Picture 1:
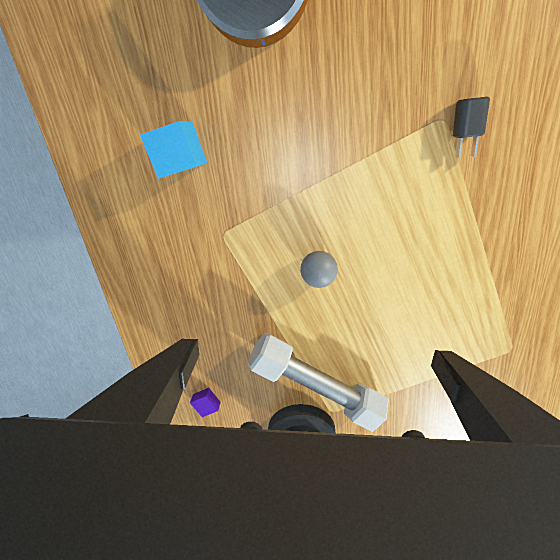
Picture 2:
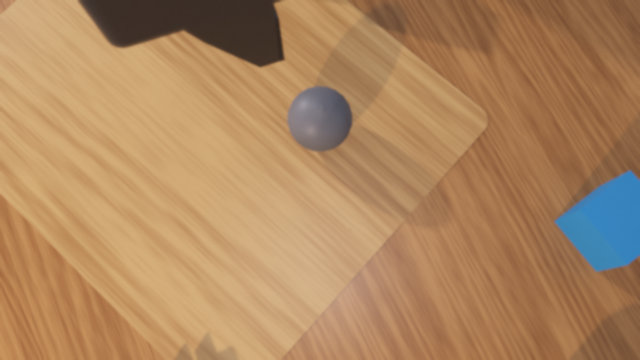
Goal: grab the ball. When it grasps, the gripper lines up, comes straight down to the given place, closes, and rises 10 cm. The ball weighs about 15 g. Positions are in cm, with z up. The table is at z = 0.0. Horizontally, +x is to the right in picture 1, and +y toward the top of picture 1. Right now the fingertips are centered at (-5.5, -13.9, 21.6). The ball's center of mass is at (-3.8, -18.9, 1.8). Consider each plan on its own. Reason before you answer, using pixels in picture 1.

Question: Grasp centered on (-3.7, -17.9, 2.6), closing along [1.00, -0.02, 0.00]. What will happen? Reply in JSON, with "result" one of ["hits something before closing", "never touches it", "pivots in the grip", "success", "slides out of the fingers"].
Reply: Open fingertips: (276, 261) and (367, 265)
Their height above the table: 2.6 cm
Way in: clear.
The fingers overlap it by 0.9 cm from their tips.
They meet a corner or a slope.
That's too steep for friction to hold.
Answer: {"result": "slides out of the fingers"}

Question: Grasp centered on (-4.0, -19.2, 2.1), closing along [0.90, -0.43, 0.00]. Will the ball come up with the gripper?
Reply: Open fingertips: (277, 255) and (354, 291)
Their height above the table: 2.1 cm
Way in: clear.
The fingers overlap it by 1.6 cm from their tips.
Width at the pads: 3.5 cm
Once gripped, the pads press on it about 10° from head-on.
Weight: about 15 g
Center of mass: (319, 269), 0.4 cm horizontally from the middle of where it's gripped
The pads can hold that.
Answer: Yes

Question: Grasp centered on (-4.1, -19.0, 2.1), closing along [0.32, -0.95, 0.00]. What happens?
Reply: Open fingertips: (303, 231) and (328, 308)
Their height above the table: 2.1 cm
Way in: clear.
The fingers overlap it by 1.6 cm from their tips.
Width at the pads: 3.5 cm
Once gripped, the pads press on it about 10° from head-on.
Weight: about 15 g
Center of mass: (319, 269), 0.3 cm horizontally from the middle of where it's gripped
The pads can hold that.
Answer: It's held firmly, and lifts cleanly.
